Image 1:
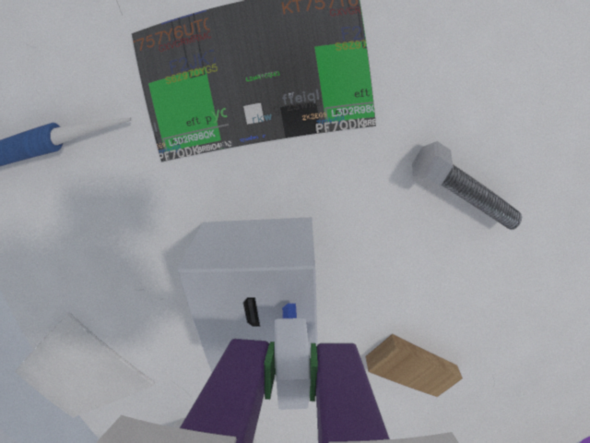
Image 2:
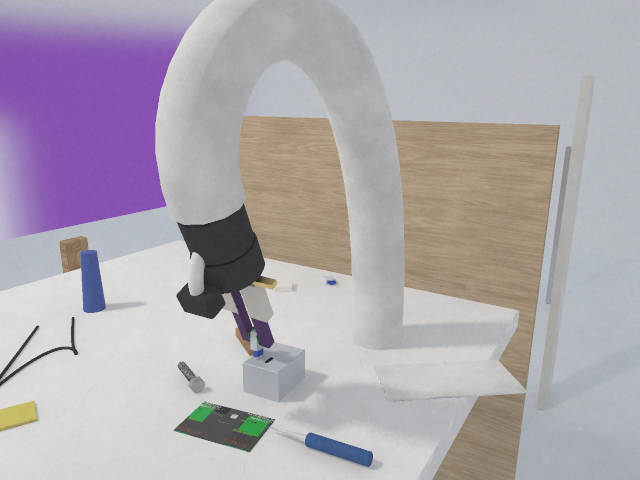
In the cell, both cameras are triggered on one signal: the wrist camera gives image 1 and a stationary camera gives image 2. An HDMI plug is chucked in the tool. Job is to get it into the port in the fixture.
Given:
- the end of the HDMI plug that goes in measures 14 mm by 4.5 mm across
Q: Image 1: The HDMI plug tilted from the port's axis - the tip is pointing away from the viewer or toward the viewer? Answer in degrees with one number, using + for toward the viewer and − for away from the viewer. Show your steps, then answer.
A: Tip at (289, 316)
30 mm back along its center line: (293, 393)
If it were straight, that would be at (286, 388)
The difference has a component of 4.6 px away from the viewer
At about 1.93 px/mm, that's 4.6 / 1.93 = 2.4 mm
Its tail end leans asin(2.4 / 30) = 5° that way, so its tip points toward the viewer
Answer: 5

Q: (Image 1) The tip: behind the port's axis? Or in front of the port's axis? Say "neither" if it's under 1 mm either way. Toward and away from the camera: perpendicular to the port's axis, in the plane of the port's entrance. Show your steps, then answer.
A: Image 1: tip at (289, 316), port at (251, 312)
Image 2: tip at (259, 355), port at (269, 360)
Let g be the gap along the axis, d the offset away from image 1's camera, and s the offset to the right in image 1
s ≈ 13.2 mm
In image 1 it looks -0.8 mm out along the axis: 0.69 g + 0.73 d - 0.06 s = -0.8
In image 2 it looks -11.3 mm across the axis (right is positive): 0.69 d - 0.73 s = -11.3
Solving: g = 2.5 mm, d = -2.4 mm
Answer: In front

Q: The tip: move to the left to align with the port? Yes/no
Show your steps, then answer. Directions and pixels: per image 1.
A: Tip at (289, 316), port at (251, 312)
Gap along the axis ≈ 2.6 mm
Pushed straight in, it lands at (289, 311)
Its miss has a component of 37.6 px to the right
Scale that way ≈ 2.86 px/mm
Offset = 37.6 / 2.86 = 13.1 mm
Answer: Yes

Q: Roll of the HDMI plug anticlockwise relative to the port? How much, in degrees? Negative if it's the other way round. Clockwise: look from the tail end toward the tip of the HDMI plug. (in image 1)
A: -4

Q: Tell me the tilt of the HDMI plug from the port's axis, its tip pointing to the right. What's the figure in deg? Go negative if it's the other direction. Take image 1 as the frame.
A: -4

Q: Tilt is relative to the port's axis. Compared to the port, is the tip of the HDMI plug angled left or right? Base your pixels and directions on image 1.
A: Left.
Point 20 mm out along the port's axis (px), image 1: (244, 355)
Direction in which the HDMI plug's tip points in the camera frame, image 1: [-0.06, -0.52, 0.85]
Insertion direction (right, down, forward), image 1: [0.00, -0.44, 0.90]
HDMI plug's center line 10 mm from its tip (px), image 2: (259, 347)
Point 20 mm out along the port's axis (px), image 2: (268, 343)
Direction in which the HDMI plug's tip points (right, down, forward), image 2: [0.00, 0.99, 0.14]
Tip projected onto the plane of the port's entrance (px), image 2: (259, 357)

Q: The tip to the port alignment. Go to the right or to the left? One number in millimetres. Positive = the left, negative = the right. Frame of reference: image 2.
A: -11.2

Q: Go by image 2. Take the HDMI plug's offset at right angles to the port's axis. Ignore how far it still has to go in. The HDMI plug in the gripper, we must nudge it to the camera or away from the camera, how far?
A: To the camera, 7.3 mm.

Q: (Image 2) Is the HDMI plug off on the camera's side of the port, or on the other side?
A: the other side

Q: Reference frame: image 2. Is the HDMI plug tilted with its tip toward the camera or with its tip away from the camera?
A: It's tilted 6° with its tip toward the camera.
